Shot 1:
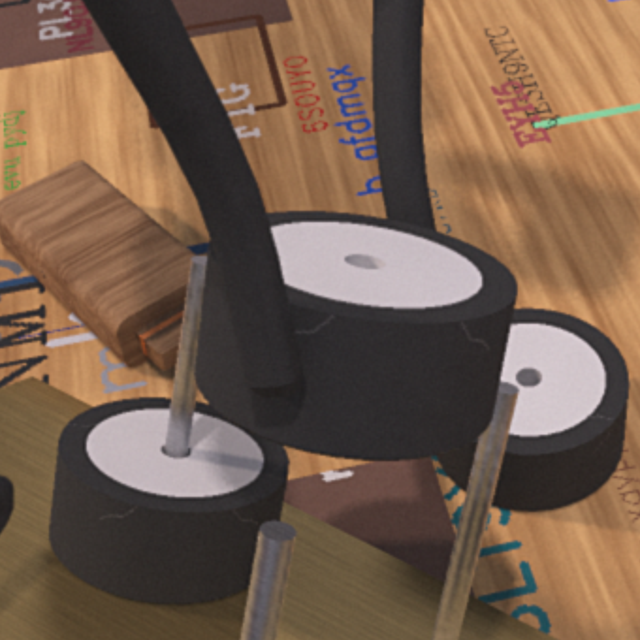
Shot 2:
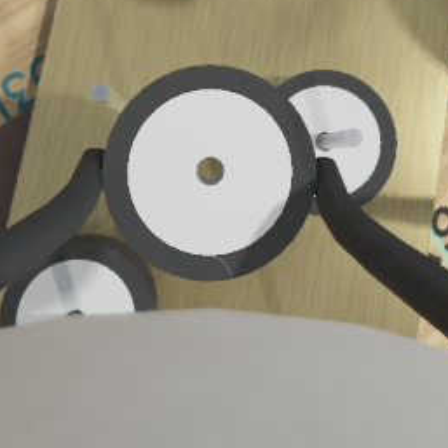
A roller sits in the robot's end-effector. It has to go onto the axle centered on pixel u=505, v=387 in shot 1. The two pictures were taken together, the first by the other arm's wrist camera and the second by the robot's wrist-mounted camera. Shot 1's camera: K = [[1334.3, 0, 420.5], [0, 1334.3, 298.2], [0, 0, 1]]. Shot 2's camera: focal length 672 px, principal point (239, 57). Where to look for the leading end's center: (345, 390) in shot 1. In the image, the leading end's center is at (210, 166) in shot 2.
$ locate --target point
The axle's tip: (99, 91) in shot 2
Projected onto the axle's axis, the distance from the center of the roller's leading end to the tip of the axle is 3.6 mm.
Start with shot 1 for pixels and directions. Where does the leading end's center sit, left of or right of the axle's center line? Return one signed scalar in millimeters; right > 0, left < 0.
-24.6

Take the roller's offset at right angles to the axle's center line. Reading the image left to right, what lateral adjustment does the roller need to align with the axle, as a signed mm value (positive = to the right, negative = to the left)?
+24.6 mm

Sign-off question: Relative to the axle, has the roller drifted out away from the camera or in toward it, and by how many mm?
In toward the camera, 22.0 mm

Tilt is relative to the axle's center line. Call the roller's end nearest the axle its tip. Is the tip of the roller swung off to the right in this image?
Yes.

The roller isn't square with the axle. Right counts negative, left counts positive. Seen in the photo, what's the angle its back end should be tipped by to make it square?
-2.1°
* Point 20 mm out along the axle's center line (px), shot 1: (532, 277)
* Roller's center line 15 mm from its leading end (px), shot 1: (359, 298)
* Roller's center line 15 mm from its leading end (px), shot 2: (210, 169)
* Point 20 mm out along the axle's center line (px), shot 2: (84, 83)
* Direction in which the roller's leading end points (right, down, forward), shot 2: [-0.05, 0.11, 0.99]
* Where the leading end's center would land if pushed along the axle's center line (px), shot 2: (209, 165)
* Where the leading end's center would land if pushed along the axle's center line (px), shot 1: (340, 412)

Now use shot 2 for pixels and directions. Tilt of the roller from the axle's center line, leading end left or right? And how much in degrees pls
0.0°
